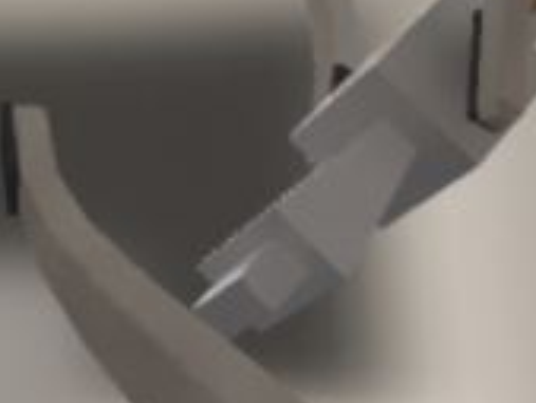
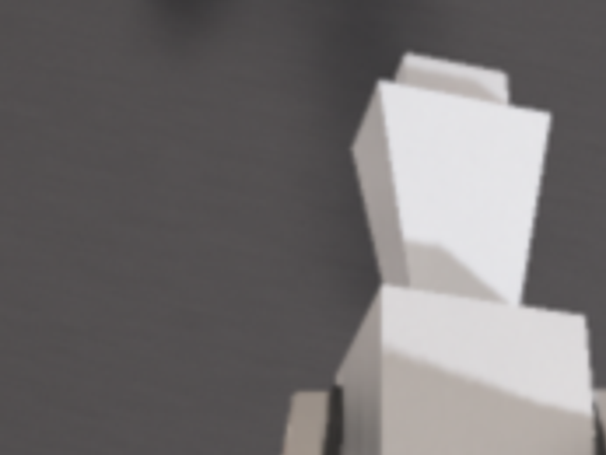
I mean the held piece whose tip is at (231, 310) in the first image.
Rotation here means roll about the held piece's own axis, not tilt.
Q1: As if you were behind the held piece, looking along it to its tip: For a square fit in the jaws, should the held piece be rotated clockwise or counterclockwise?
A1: Counterclockwise
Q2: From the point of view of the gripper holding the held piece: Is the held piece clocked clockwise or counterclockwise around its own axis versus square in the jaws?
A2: Clockwise
